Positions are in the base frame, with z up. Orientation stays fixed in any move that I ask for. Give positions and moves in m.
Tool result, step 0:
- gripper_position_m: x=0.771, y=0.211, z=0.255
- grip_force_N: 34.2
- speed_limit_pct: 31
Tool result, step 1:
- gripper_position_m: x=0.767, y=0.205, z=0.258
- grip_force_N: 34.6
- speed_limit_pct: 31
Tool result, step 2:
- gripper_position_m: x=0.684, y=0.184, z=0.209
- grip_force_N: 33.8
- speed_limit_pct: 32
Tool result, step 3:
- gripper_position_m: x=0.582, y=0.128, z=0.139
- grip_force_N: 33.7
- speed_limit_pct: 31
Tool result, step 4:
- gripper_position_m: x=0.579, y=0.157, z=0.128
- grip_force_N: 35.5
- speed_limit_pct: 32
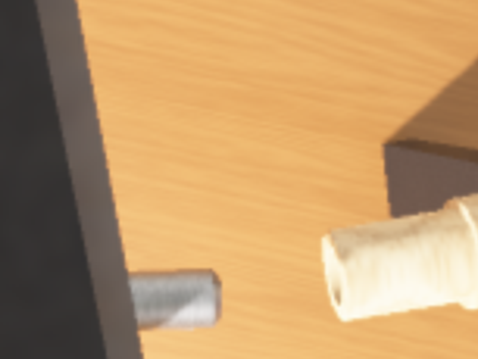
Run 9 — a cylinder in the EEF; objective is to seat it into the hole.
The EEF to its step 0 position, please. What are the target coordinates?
x=0.771, y=0.211, z=0.255

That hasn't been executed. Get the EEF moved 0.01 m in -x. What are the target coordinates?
x=0.569, y=0.157, z=0.128
